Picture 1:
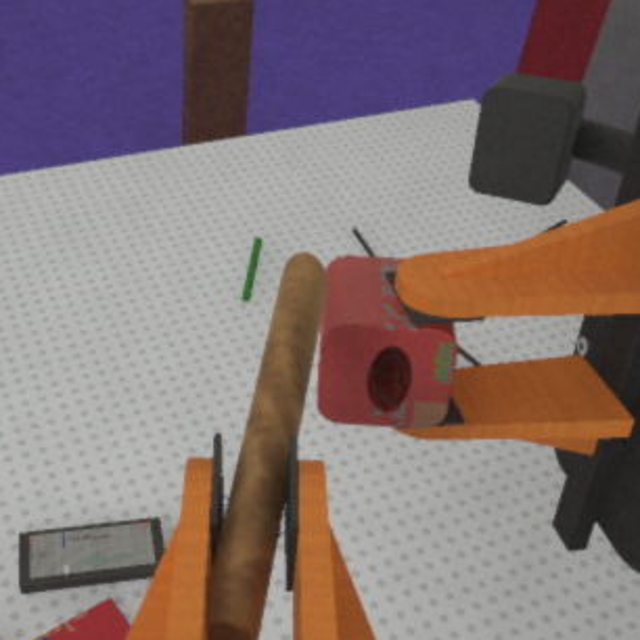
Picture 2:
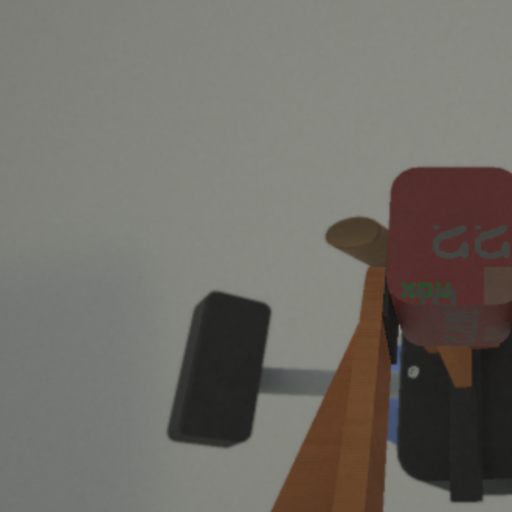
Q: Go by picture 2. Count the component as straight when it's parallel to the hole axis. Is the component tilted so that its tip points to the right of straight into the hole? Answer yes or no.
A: no
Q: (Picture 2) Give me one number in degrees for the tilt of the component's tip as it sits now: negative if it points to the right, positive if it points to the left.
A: +20°
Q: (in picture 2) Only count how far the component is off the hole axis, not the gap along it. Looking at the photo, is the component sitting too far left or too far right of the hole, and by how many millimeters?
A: Too far left, 22.3 mm
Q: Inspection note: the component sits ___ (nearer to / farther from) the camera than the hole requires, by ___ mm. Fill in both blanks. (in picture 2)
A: Farther from, 25.0 mm
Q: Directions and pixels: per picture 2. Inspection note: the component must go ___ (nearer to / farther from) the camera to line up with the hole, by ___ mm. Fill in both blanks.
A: Nearer to, 25.0 mm
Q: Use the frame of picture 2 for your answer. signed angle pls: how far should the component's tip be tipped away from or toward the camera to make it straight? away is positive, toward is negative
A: +2°
